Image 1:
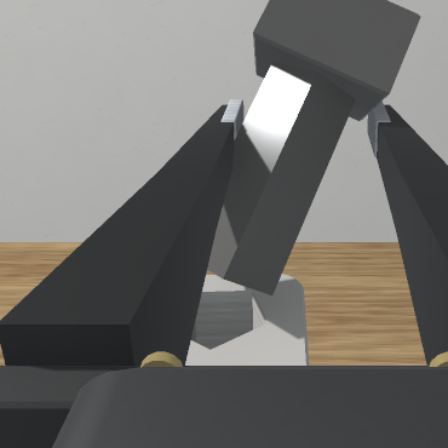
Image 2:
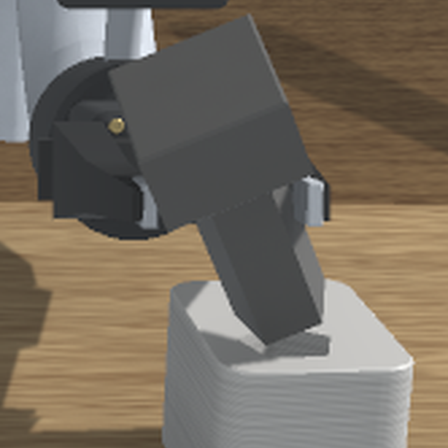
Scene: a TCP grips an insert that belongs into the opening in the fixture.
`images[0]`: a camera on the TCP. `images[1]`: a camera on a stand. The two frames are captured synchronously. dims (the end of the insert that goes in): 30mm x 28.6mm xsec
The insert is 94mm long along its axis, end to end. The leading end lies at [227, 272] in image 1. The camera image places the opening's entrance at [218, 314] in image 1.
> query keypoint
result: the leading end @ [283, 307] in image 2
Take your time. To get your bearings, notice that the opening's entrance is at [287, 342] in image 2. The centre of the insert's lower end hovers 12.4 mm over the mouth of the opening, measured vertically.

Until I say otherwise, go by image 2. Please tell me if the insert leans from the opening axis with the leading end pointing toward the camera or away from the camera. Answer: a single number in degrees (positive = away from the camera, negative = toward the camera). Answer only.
29

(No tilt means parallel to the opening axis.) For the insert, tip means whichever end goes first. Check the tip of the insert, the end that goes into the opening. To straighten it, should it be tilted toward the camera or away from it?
Toward the camera

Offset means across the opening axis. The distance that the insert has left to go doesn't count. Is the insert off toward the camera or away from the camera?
toward the camera

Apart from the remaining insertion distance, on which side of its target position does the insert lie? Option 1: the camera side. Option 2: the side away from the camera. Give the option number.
1

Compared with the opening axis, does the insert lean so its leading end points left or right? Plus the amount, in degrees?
Right, 18 degrees

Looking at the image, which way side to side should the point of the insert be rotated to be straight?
Left
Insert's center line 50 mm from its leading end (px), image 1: [294, 123]
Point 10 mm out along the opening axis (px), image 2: [290, 312]
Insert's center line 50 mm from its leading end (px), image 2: [238, 194]
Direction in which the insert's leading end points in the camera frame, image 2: [0.33, 0.65, 0.69]
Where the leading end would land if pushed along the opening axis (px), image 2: [280, 345]
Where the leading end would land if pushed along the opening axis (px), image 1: [228, 310]

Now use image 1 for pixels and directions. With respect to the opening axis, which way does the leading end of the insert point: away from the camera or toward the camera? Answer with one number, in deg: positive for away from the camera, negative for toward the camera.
-19

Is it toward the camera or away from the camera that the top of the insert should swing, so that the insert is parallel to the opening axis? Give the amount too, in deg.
Toward, 19 degrees
